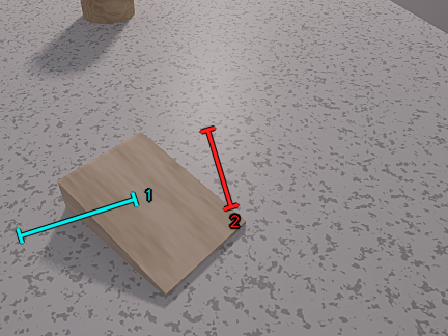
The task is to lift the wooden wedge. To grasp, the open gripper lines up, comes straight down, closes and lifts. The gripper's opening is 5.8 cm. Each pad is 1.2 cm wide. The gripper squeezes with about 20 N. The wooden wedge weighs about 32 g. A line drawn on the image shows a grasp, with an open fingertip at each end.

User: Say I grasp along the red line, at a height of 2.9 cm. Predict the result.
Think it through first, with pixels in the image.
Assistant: Open fingertips: (207, 129) and (231, 207)
Way in: clear.
Between the pads: nothing. They close 2.0 cm short of it.
Answer: The fingers miss it, and close on air.
